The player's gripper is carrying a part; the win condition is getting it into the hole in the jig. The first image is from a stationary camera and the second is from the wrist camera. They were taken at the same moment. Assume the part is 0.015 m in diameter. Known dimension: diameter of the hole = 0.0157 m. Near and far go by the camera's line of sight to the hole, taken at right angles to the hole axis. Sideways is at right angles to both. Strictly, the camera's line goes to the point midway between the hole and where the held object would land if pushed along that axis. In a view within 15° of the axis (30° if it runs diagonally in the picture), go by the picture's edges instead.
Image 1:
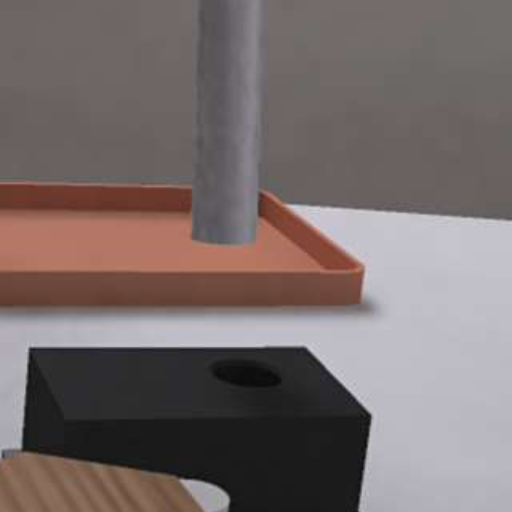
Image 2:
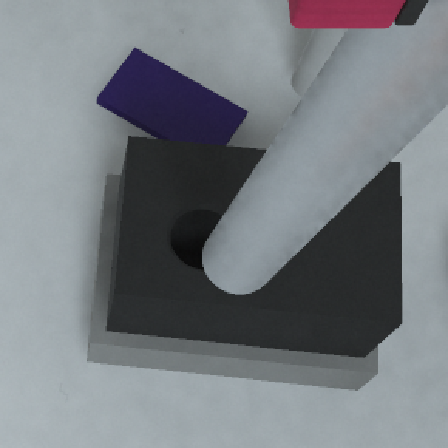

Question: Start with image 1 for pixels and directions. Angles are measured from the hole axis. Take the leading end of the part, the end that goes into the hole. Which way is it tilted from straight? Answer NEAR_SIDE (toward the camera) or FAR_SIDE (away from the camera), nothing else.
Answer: NEAR_SIDE
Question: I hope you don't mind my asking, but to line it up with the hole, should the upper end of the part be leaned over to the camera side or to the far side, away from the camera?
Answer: Camera side
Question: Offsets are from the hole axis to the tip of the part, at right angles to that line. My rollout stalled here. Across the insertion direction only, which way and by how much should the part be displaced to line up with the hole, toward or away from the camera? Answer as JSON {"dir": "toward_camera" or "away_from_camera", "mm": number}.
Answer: {"dir": "toward_camera", "mm": 14.6}
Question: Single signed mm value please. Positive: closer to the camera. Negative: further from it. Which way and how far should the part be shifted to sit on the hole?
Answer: 14.6
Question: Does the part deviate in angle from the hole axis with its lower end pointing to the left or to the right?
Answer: right
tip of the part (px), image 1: (223, 239)
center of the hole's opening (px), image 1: (247, 372)
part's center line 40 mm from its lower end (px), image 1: (230, 62)
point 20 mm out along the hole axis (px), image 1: (257, 288)
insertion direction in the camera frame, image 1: [-0.10, 0.95, 0.28]
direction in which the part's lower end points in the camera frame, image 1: [-0.03, 0.98, 0.18]
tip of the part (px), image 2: (238, 258)
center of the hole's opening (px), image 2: (204, 237)
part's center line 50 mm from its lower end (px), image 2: (315, 166)
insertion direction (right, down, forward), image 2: [0.00, 0.31, 0.95]
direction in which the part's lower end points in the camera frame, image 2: [-0.02, 0.18, 0.98]
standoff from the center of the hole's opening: 26.2 mm
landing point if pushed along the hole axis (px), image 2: (214, 304)
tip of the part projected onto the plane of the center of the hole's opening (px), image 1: (211, 346)
